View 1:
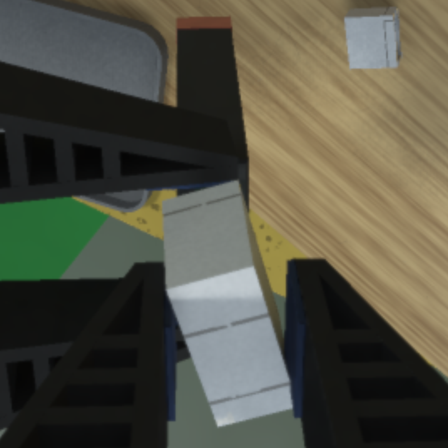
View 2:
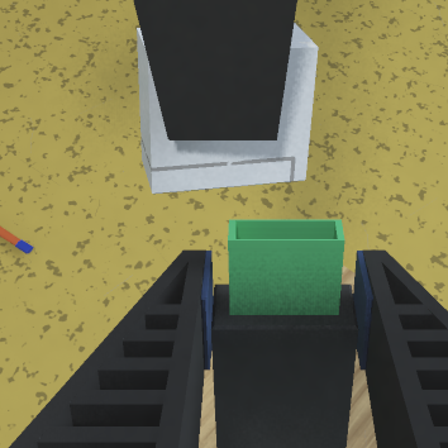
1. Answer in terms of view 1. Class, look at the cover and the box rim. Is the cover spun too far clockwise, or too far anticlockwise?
anticlockwise
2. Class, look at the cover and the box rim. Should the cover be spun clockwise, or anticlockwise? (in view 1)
clockwise
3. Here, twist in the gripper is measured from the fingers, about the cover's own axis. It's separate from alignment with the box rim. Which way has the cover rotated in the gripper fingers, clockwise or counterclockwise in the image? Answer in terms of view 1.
Counterclockwise
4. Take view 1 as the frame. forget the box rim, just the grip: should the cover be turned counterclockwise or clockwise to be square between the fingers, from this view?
clockwise
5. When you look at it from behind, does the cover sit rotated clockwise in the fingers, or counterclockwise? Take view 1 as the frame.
counterclockwise
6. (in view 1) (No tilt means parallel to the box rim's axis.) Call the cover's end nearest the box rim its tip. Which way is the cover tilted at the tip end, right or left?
Left
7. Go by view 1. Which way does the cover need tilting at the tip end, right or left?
Right
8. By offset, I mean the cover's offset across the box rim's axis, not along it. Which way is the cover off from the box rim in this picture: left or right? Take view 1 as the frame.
right
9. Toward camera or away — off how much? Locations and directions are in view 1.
11.2 mm toward the camera.
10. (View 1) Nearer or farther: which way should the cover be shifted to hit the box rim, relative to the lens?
Farther
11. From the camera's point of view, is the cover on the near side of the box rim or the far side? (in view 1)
The near side.
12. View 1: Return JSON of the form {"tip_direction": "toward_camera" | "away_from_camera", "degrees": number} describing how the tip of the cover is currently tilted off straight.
{"tip_direction": "toward_camera", "degrees": 3}
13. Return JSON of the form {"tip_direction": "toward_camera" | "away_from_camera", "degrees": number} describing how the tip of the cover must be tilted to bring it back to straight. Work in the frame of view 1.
{"tip_direction": "away_from_camera", "degrees": 3}
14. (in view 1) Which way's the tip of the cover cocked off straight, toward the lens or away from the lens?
Toward
